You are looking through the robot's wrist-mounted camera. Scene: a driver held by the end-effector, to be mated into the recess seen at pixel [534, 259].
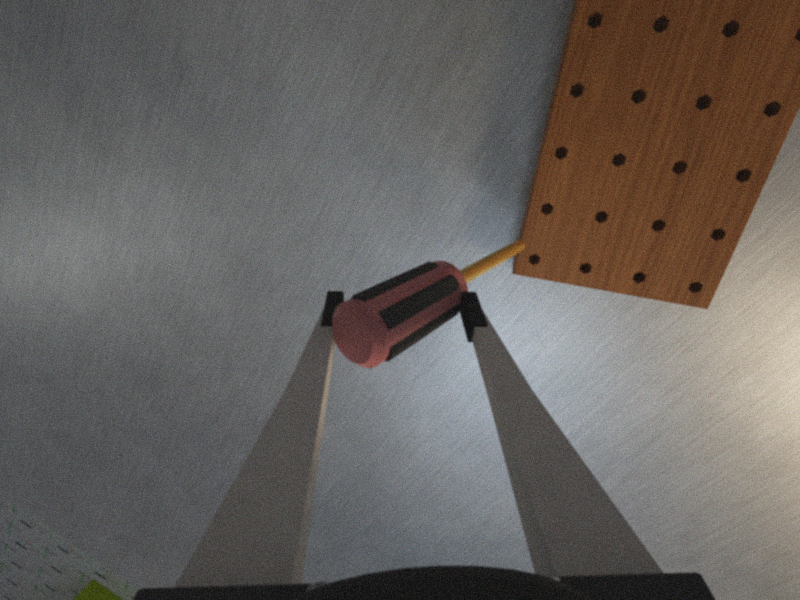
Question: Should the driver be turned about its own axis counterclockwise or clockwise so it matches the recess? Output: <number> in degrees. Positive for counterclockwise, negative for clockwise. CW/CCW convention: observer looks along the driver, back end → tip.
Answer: -5.4
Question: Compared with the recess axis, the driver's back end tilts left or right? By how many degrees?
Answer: left, 23.5°
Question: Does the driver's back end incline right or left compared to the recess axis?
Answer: left
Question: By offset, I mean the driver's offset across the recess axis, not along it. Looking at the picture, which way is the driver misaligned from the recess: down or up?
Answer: Up
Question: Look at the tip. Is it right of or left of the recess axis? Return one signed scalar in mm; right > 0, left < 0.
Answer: -10.0
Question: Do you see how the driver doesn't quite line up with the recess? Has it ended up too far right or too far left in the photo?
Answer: It's ended up too far left.
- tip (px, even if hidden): [520, 245]
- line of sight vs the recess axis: 15.9°
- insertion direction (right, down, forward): [0.24, -0.36, 0.90]
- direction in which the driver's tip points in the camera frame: [0.61, -0.32, 0.73]
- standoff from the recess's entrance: 14.0 mm
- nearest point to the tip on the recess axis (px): [535, 266]
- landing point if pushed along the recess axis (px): [519, 239]
